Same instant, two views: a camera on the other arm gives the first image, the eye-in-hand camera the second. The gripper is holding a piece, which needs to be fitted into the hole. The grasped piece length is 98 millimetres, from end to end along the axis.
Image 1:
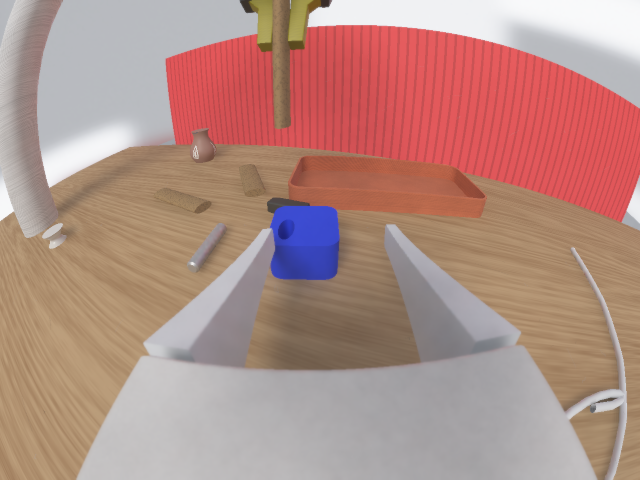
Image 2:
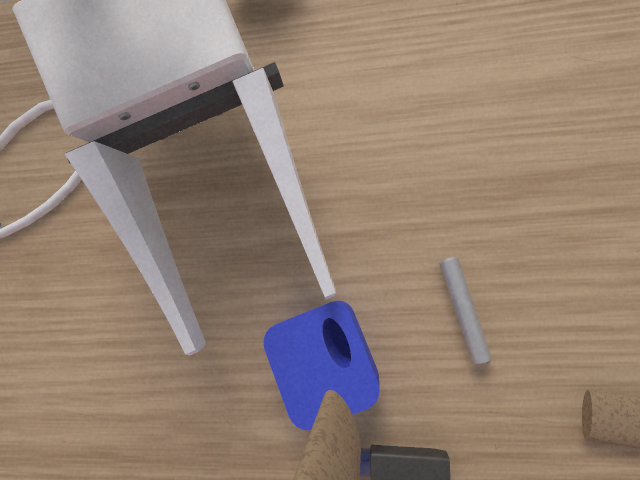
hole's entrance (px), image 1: x=286, y=228
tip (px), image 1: x=282, y=126
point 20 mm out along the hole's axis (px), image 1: x=284, y=202
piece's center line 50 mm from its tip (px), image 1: x=281, y=51
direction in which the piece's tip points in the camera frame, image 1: [-0.01, 0.84, 0.54]
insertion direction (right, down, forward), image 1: [0.00, 0.82, 0.57]
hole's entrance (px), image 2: x=336, y=342
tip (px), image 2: x=341, y=427
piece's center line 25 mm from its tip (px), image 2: x=334, y=464
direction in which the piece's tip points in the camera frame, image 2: [0.13, 0.08, 0.99]
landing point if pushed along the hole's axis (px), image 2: x=352, y=378
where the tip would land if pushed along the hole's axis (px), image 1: x=287, y=215

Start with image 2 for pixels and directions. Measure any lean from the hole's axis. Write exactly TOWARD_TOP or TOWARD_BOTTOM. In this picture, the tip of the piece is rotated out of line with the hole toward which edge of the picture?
TOWARD_TOP

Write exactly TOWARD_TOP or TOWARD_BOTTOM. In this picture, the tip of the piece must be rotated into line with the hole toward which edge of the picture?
TOWARD_BOTTOM

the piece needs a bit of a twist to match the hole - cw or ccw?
ccw

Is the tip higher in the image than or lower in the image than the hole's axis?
lower

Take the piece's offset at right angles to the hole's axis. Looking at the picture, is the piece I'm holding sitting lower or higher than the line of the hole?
lower
